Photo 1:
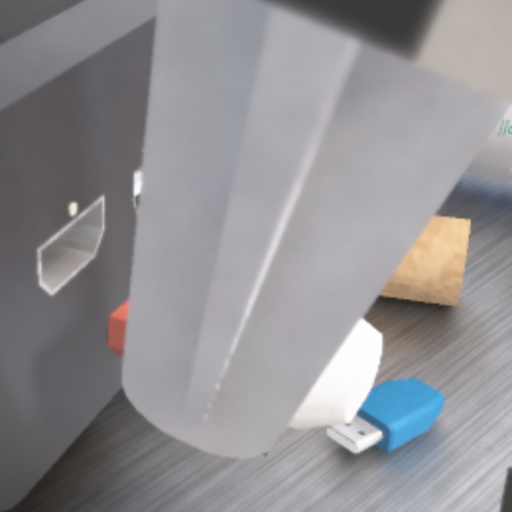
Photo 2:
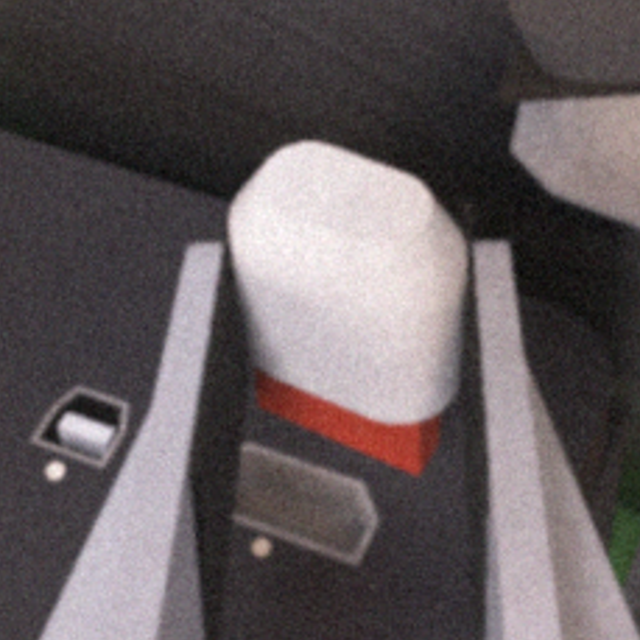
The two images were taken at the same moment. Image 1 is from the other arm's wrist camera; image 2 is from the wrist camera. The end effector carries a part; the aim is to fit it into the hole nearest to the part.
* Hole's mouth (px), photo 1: (73, 248)
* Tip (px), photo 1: (136, 313)
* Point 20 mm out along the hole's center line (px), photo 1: (186, 275)
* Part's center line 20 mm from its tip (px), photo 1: (258, 348)
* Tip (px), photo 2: (355, 414)
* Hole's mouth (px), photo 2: (288, 497)
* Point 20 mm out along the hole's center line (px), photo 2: (275, 399)
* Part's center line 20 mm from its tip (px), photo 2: (349, 299)
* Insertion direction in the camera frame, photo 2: [0.03, 0.64, 0.77]
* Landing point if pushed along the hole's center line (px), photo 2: (359, 486)
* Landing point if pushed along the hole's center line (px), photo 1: (52, 291)
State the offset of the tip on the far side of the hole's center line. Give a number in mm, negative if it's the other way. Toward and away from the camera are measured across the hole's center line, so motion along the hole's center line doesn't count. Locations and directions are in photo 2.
+0.5
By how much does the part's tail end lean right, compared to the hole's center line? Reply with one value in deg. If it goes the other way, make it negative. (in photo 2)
+1
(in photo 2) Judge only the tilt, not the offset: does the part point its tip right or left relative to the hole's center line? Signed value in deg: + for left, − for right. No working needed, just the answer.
+1
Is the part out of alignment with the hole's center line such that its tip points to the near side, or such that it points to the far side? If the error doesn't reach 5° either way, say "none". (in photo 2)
none
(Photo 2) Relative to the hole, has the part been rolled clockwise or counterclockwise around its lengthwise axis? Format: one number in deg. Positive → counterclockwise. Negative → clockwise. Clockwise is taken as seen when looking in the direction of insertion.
-5
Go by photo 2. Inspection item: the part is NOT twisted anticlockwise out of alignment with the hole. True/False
True
